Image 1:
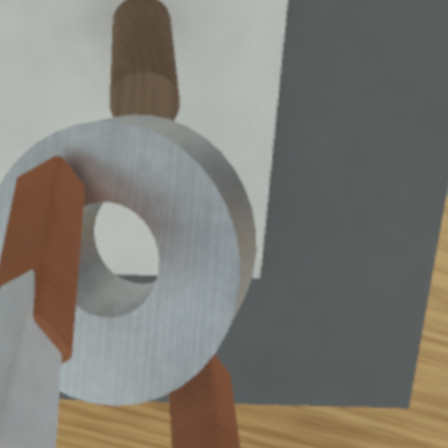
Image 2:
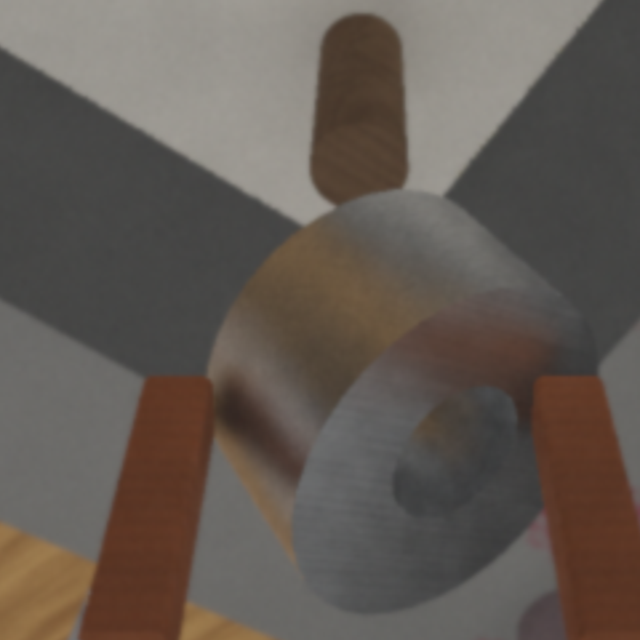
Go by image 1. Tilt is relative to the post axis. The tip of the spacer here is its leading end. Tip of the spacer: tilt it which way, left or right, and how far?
14° to the left
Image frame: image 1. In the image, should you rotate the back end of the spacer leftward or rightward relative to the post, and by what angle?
Rightward, 14°
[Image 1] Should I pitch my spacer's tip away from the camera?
No.
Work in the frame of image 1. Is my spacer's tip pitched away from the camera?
Yes.
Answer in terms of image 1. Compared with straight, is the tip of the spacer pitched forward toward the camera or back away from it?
The tip is pitched back away from the camera.
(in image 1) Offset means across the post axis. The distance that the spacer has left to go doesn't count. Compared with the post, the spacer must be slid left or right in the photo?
Right
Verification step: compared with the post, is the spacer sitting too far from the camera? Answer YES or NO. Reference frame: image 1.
YES
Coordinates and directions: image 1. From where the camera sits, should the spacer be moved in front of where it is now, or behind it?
in front
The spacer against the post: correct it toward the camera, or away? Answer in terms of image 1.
toward the camera
